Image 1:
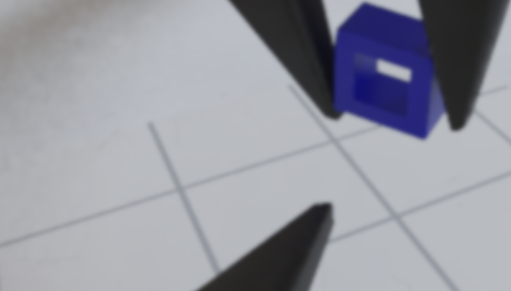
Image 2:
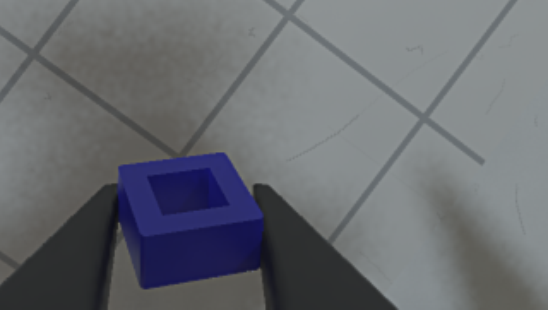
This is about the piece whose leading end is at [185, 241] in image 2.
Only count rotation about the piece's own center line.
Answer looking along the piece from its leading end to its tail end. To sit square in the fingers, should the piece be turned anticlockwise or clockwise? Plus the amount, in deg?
anticlockwise, 16°

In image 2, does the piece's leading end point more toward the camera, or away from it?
away

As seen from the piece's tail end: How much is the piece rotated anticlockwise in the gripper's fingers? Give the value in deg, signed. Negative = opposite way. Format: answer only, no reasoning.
16

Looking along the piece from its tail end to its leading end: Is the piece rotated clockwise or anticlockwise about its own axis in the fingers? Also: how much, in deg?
anticlockwise, 16°

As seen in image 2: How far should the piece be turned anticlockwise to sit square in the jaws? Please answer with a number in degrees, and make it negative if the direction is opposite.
-16
